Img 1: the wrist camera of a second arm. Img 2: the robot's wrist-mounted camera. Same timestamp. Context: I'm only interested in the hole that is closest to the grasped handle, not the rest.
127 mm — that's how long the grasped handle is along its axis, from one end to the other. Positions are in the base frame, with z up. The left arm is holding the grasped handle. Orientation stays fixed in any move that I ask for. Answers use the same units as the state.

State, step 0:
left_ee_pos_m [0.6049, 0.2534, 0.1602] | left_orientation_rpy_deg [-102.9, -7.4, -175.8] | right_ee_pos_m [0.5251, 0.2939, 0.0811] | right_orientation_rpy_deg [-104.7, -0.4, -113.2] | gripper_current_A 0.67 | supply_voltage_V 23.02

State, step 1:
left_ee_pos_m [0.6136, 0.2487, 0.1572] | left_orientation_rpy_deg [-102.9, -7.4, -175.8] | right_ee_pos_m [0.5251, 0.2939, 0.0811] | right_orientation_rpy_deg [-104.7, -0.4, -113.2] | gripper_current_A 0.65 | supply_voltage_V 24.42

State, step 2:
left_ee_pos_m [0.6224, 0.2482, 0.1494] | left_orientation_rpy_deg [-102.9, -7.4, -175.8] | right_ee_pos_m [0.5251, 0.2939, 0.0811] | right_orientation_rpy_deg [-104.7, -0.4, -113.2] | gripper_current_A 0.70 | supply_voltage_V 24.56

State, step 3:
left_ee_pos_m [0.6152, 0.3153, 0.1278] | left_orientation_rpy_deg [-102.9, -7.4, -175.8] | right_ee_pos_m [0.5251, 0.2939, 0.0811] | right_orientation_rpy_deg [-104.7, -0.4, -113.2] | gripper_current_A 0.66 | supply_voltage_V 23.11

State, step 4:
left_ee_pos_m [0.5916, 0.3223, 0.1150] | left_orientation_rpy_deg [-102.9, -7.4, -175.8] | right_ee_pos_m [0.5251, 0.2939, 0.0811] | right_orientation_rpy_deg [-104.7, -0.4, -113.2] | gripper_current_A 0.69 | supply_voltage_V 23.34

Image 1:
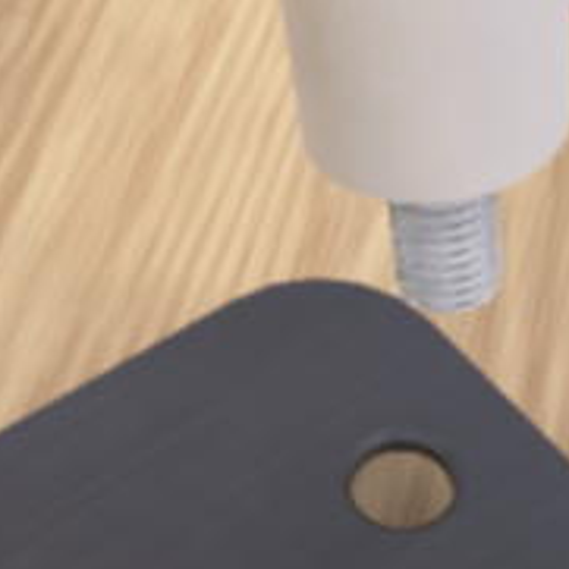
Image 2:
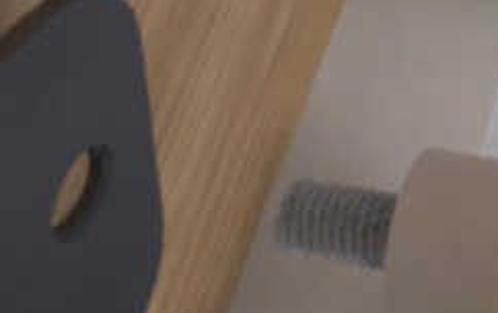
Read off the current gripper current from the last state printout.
0.69 A
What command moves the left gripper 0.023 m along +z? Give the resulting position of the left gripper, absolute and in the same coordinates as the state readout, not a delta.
[0.5916, 0.3223, 0.1380]
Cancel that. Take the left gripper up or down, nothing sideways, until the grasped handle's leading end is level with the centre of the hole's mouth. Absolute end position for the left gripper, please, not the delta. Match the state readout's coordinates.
[0.5916, 0.3223, 0.0858]
